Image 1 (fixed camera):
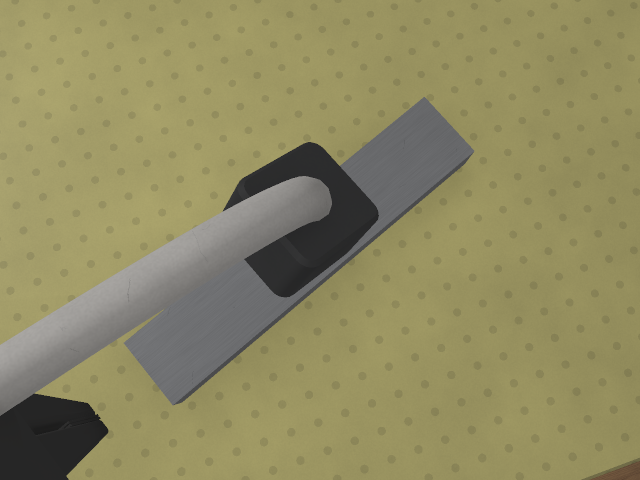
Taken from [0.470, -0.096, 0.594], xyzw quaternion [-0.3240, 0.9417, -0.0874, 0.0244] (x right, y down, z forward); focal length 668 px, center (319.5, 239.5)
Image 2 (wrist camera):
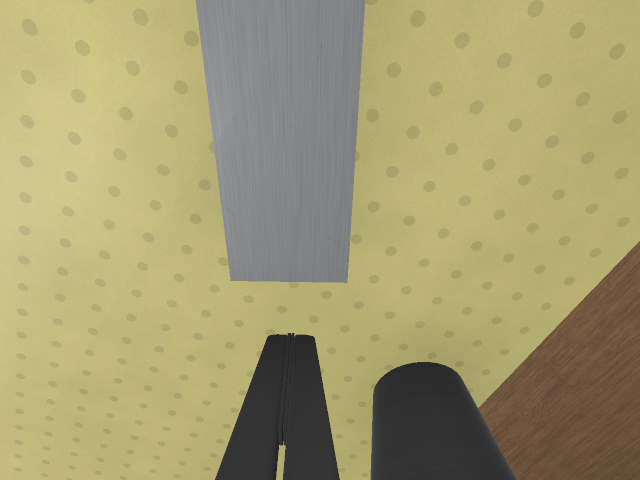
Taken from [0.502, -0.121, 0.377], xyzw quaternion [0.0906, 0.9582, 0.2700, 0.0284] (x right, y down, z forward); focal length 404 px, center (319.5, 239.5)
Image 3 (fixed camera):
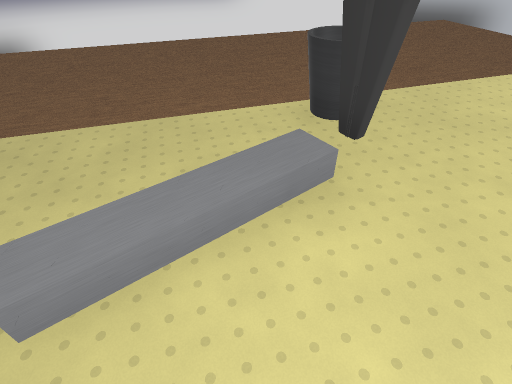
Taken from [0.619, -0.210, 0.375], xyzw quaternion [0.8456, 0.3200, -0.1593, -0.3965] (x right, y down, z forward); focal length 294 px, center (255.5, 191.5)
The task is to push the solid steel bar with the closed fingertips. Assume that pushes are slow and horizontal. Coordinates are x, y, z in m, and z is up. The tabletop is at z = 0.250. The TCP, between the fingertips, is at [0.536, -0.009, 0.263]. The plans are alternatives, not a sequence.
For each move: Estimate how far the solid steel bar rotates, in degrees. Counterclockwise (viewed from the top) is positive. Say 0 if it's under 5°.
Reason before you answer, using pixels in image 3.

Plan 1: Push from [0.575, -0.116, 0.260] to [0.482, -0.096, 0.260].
Center of mass: [198, 205]
Path: [316, 241] to [221, 160]
Looking along the push, its line passes 0.036 m right of the center of mass.
Pushing on the right turns it counterclockwise.
Answer: 34

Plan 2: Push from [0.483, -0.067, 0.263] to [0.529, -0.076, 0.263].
Center of mass: [198, 205]
Path: [250, 141] to [291, 169]
Looking along the push, its line passes 0.065 m left of the center of mass.
Pushing on the left turns it clockwise.
Answer: -18
